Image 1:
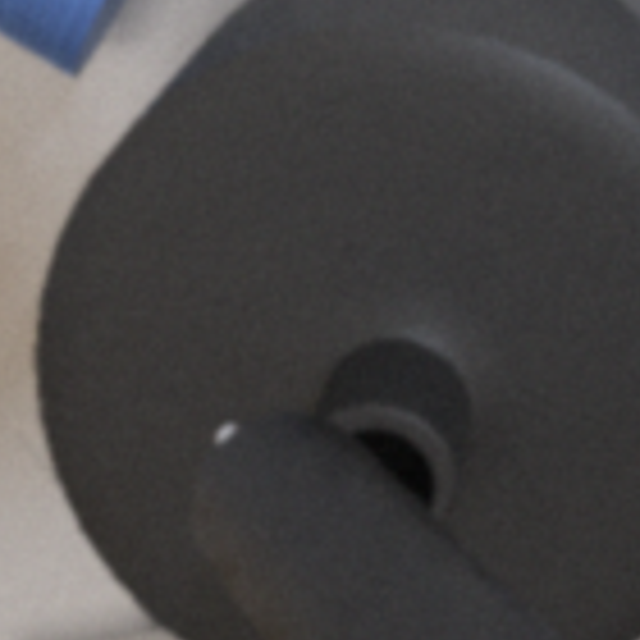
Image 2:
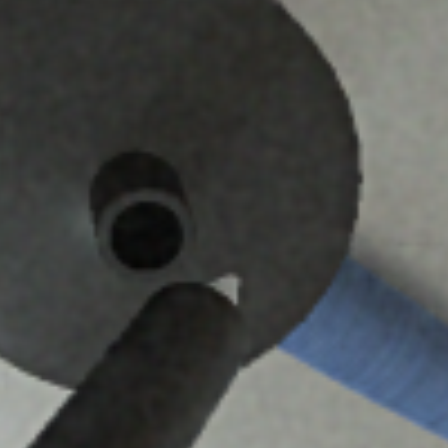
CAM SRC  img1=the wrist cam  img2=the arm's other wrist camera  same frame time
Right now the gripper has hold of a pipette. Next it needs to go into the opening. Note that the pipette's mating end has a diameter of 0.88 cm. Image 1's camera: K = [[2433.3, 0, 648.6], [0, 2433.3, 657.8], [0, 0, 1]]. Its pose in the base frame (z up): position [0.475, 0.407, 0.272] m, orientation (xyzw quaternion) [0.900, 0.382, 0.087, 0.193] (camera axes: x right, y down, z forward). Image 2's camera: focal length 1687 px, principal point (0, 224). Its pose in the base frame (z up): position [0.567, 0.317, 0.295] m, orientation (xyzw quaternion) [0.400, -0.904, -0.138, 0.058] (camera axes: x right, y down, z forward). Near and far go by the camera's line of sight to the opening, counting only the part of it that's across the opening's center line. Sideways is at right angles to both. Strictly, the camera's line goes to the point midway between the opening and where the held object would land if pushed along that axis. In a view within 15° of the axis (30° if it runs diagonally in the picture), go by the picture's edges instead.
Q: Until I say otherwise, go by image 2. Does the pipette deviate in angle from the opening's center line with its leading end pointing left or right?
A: Right
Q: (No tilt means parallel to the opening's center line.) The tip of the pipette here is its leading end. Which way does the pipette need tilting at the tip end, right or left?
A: Left
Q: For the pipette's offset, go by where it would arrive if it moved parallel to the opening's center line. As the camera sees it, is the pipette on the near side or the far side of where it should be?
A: the far side
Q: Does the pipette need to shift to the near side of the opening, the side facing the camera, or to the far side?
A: near
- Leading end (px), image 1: (229, 437)
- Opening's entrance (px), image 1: (376, 484)
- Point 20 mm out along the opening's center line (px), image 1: (349, 584)
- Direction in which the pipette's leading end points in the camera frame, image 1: [-0.37, -0.34, 0.87]
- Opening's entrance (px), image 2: (146, 236)
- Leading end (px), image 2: (231, 281)
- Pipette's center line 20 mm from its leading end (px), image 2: (188, 342)
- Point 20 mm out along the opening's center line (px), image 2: (160, 290)
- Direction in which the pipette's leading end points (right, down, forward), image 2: [0.37, -0.32, 0.88]
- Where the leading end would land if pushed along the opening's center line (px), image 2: (229, 274)
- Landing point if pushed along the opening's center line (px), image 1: (234, 427)
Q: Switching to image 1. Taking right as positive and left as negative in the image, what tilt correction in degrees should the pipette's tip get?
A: 18°
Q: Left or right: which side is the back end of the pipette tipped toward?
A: Right
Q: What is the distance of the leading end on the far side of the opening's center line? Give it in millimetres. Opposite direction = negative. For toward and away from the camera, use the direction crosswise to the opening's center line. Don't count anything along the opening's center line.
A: -0.5
